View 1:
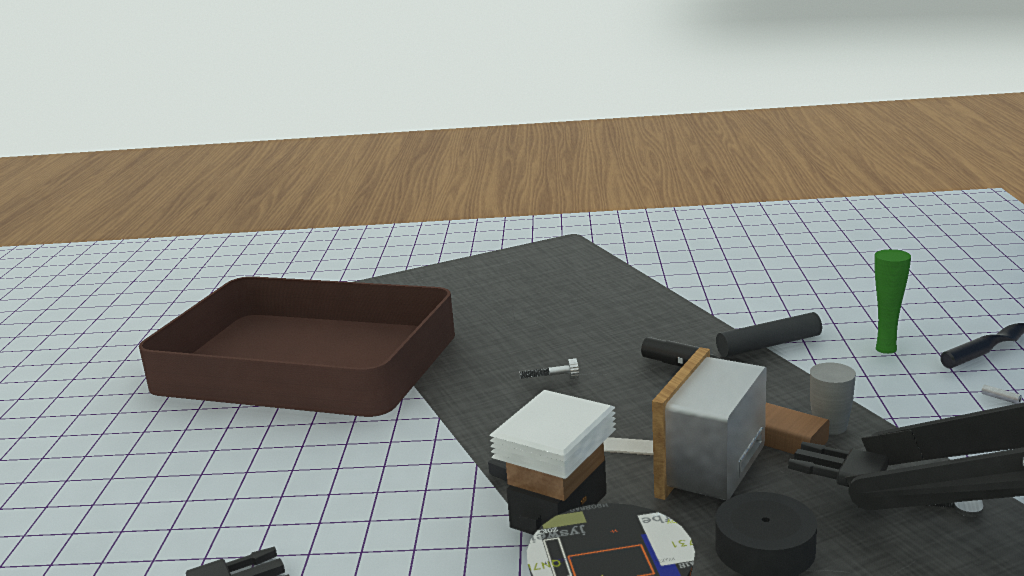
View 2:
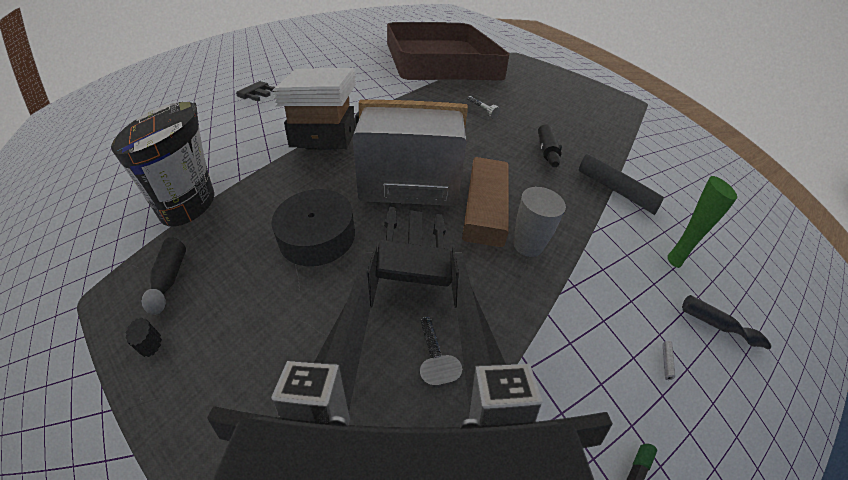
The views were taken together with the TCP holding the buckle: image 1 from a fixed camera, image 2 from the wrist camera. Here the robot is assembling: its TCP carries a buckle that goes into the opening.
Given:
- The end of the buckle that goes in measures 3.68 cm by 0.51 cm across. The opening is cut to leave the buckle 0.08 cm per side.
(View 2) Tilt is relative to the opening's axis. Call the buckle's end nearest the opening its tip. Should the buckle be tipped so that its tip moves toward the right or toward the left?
Its tip should move toward the right.
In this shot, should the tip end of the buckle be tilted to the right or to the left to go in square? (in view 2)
It should be tilted to the right.
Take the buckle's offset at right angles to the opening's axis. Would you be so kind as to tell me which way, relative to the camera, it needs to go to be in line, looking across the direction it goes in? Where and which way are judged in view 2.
Away from the camera
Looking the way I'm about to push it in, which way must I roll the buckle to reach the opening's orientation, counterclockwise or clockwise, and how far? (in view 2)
Counterclockwise, 9.6°.
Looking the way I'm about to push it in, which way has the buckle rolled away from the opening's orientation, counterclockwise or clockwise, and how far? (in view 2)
Clockwise, 9.6°.
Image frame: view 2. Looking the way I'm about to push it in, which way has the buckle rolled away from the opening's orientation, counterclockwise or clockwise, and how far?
Clockwise, 9.6°.
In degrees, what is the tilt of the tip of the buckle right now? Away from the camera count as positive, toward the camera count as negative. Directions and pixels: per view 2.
-1.9°
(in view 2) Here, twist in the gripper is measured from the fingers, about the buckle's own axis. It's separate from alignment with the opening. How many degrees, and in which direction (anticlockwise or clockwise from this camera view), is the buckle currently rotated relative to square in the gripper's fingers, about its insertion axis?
12.2°, clockwise
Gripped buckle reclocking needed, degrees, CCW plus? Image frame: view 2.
+12.2°
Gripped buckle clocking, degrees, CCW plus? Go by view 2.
-12.2°
